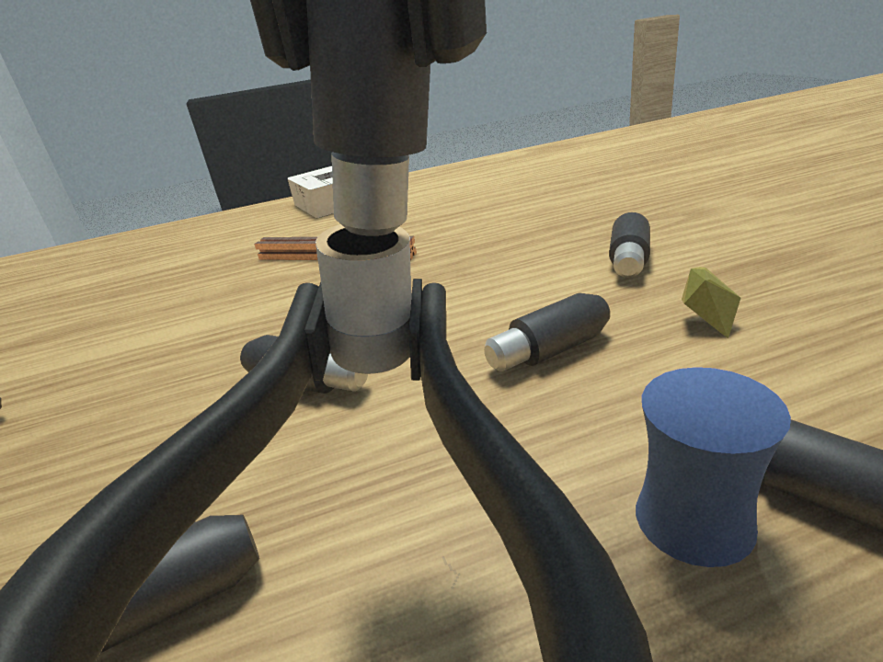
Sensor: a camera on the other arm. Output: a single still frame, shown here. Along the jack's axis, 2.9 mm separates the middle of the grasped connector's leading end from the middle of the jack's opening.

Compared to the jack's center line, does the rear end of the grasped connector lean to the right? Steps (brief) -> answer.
Tip at (370, 226)
30 mm back along its center line: (370, 28)
If it were straight, that would be at (355, 29)
The difference has a component of 15.2 px to the right
At about 7.04 px/mm, that's 15.2 / 7.04 = 2.2 mm
Its rear end leans asin(2.2 / 30) = 4° that way, so its tip points to the left
Answer: yes

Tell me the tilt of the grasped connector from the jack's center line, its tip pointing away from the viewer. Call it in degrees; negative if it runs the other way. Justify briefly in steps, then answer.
If it were straight, the grasped connector would be seen about 67° from end-on
It's seen about 69° from end-on
Its rear end leans 69 - 67 = 2° away from the viewer, so its tip points toward the viewer
Answer: -2

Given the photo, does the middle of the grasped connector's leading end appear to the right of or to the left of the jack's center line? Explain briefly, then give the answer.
Tip at (370, 226), jack at (363, 239)
Gap along the axis ≈ 2.9 mm
Pushed straight in, it lands at (371, 241)
Its miss has a component of 8.6 px to the right
Scale that way ≈ 5.73 px/mm
Offset = 8.6 / 5.73 = 1.5 mm
Answer: right

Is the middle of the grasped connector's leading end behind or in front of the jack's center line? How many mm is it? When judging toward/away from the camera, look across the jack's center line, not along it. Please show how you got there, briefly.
Tip at (370, 226), jack at (363, 239)
Gap along the axis ≈ 2.9 mm
Pushed straight in, it lands at (371, 241)
Its miss has a component of 2.9 px toward the viewer
Scale that way ≈ 2.42 px/mm
Offset = 2.9 / 2.42 = 1.2 mm
Answer: 1.2 mm in front
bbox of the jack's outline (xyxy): [326, 225, 398, 255]
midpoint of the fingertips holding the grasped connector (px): (374, 59)
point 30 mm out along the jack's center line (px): (347, 50)
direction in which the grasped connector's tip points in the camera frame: [-0.07, 0.85, 0.52]
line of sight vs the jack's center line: 65°
